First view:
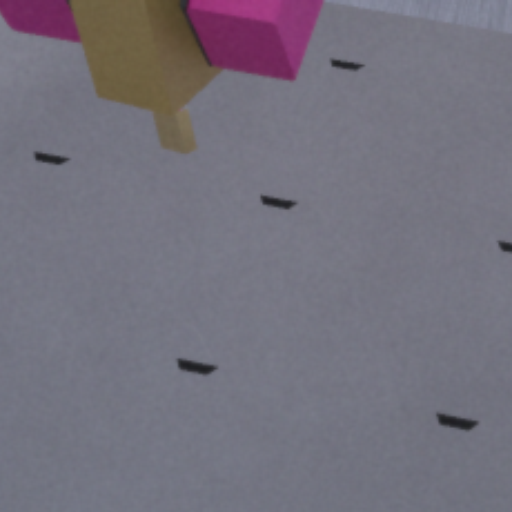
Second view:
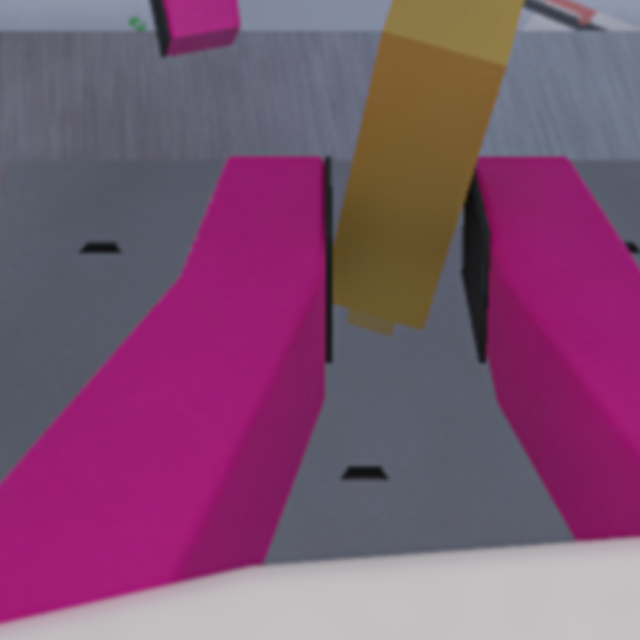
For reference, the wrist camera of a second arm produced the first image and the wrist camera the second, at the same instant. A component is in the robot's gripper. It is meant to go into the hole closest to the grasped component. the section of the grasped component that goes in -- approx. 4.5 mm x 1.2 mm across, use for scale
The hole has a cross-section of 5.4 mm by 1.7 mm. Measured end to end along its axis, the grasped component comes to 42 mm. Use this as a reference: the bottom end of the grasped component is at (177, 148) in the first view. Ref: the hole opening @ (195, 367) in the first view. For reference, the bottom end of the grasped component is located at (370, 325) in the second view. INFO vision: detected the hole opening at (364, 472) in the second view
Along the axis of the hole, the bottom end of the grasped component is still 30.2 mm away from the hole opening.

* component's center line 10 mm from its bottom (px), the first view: (155, 62)
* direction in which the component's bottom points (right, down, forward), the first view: [0.11, 0.65, 0.75]
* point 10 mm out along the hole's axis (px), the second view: (366, 422)
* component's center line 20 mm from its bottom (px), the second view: (405, 193)
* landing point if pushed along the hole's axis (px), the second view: (364, 488)
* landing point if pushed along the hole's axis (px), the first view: (201, 355)

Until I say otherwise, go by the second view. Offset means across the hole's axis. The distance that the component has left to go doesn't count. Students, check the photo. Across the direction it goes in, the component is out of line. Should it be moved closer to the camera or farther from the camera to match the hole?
Farther

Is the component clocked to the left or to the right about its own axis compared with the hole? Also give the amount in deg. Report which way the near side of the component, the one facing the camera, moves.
15° left

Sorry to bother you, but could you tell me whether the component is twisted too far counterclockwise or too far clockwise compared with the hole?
Clockwise

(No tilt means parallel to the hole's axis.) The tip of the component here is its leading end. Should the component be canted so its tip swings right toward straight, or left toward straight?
Right

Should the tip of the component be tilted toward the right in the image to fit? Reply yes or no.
yes
